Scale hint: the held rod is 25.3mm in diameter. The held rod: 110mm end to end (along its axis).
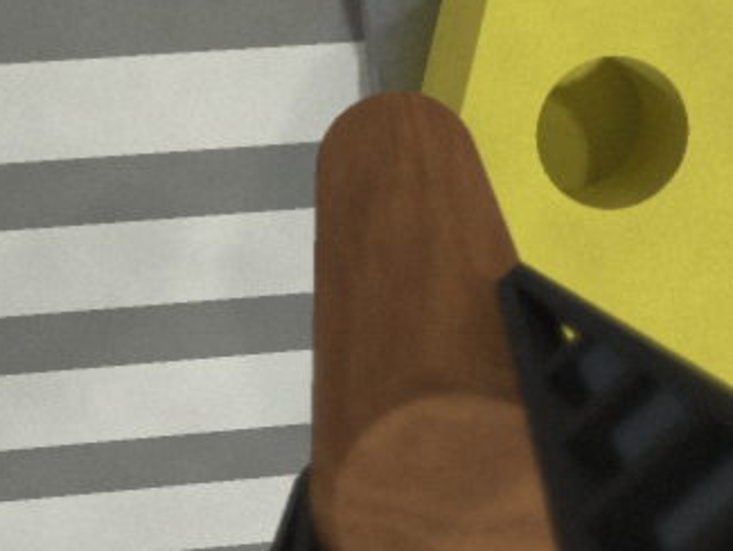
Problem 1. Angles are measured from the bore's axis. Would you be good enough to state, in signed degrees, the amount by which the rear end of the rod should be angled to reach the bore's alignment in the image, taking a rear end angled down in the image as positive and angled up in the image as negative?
-8°

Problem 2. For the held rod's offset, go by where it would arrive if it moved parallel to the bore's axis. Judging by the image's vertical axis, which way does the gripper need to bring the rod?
Up

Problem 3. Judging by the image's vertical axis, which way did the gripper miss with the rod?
Down

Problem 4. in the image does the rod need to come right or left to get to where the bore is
right

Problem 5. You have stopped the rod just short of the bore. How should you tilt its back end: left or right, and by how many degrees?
Right, 6°

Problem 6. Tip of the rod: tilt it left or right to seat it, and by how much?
Left by 6°

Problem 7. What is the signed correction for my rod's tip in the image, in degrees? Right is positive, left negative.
-6°
